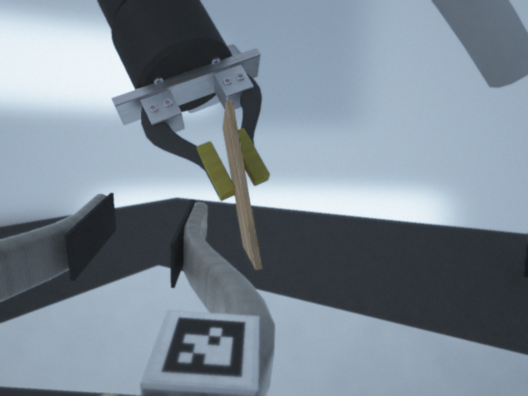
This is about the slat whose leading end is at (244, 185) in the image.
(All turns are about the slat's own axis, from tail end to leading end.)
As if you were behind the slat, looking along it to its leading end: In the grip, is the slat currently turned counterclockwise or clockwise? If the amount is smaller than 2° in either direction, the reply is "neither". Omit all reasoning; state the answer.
Counterclockwise
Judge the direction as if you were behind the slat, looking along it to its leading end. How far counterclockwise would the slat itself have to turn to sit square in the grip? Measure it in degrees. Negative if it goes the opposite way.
-14
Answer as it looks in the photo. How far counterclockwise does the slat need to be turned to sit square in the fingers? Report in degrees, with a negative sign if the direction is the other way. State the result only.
+14
